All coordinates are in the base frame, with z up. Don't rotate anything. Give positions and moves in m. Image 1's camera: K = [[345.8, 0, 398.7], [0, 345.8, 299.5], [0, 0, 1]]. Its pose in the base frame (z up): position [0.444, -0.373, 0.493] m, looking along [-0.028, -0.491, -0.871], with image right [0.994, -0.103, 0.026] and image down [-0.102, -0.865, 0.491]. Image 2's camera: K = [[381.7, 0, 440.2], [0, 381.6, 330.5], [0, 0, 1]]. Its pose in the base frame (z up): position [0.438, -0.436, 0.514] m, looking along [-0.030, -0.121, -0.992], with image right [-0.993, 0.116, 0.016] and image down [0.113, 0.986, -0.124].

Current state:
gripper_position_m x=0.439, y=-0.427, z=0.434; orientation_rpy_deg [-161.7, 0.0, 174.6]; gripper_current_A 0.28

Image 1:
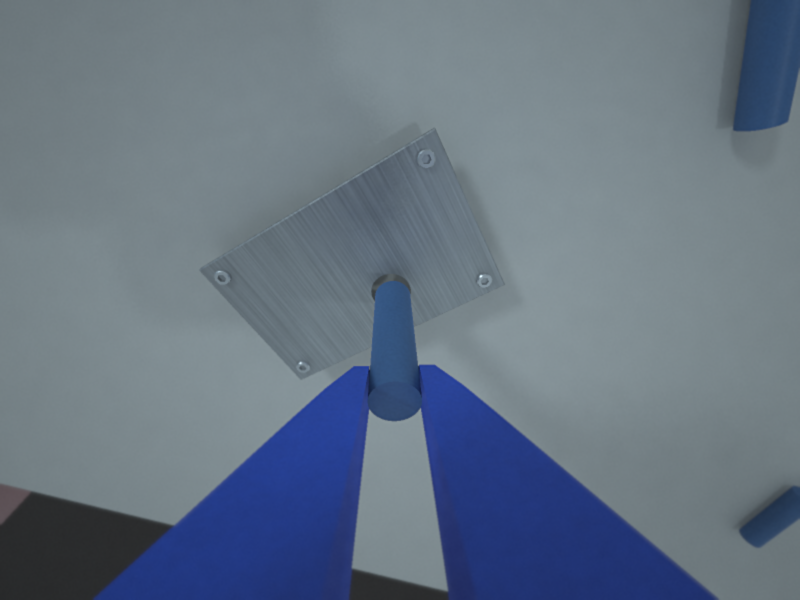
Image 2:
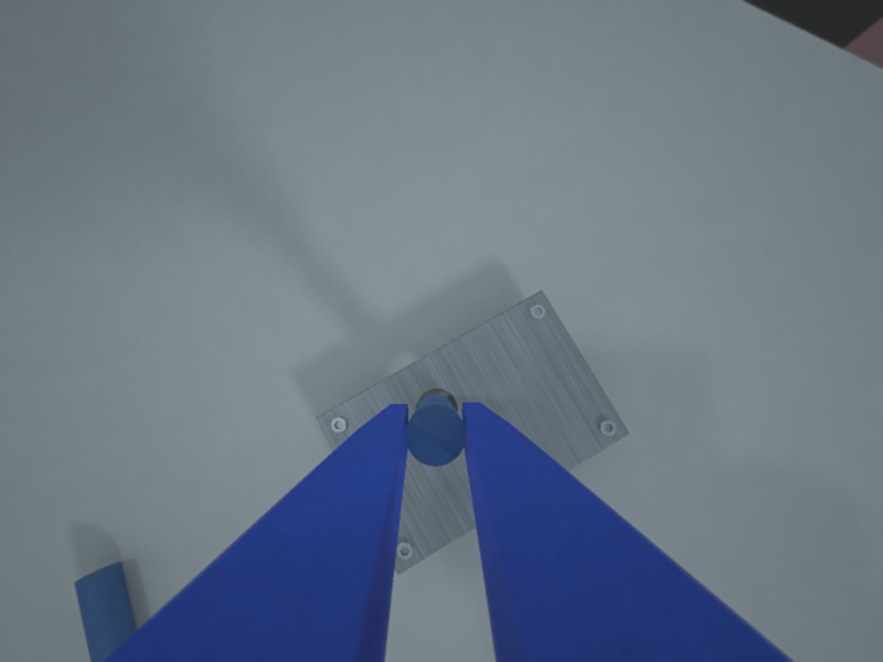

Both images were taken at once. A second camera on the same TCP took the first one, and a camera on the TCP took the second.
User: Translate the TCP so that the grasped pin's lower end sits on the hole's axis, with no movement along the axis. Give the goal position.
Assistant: x=0.438, y=-0.428, z=0.434
